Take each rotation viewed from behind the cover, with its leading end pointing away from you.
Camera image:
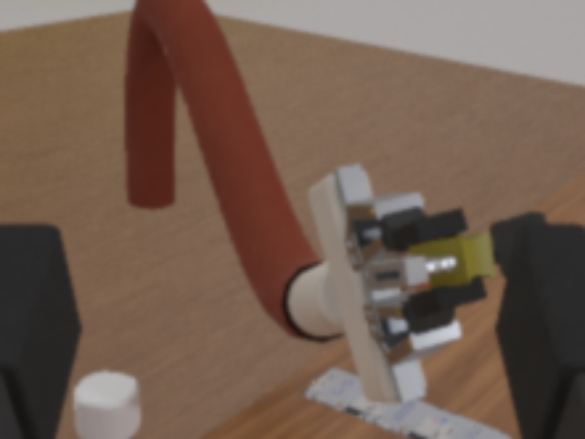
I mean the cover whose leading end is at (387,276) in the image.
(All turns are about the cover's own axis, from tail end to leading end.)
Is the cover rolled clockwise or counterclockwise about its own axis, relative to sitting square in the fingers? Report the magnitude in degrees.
counterclockwise, 7 deg

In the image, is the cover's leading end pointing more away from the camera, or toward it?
toward
